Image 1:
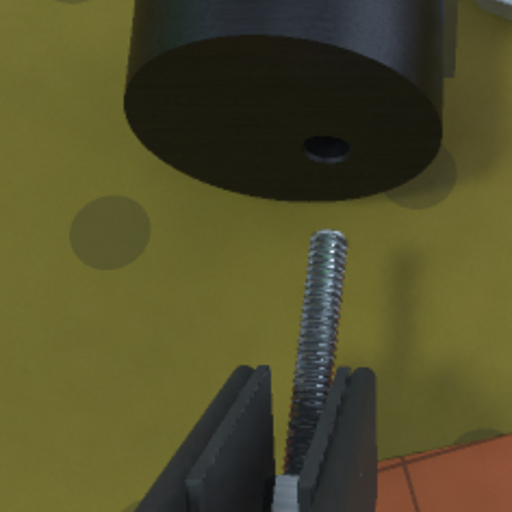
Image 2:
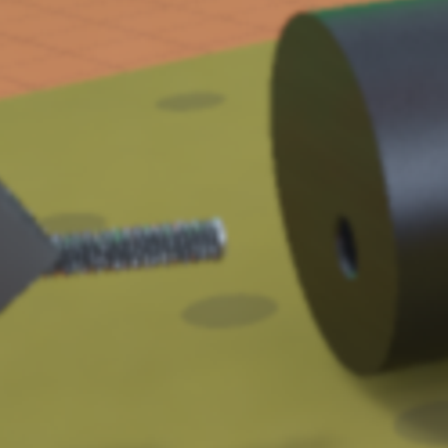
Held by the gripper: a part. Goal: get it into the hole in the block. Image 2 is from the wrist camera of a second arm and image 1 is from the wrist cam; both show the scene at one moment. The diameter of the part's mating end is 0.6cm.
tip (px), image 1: x=330, y=238
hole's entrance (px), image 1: x=326, y=149
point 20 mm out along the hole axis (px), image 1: x=320, y=263
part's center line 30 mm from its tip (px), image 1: x=307, y=425
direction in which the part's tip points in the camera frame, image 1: [0.07, -0.95, 0.31]
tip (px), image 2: x=220, y=239
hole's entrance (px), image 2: x=346, y=245
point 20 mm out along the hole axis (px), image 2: x=202, y=273
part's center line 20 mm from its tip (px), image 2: x=65, y=255
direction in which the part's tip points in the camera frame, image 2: [0.95, -0.14, 0.29]
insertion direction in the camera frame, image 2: [0.93, -0.22, 0.30]
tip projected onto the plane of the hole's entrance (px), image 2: x=348, y=216
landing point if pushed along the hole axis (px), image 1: x=334, y=135
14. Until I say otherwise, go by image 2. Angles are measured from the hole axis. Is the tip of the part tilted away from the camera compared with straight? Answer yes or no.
no
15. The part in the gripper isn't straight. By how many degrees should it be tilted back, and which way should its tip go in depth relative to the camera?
2°, tip away from the camera
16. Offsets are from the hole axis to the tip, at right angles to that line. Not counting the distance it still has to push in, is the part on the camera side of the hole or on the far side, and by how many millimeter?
On the camera side, 3 mm.
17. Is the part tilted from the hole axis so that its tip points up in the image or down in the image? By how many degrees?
down, 5 degrees
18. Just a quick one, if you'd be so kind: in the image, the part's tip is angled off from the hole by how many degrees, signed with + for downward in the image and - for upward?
+5°
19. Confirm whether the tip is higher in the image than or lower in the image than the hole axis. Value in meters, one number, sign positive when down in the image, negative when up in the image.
-0.004
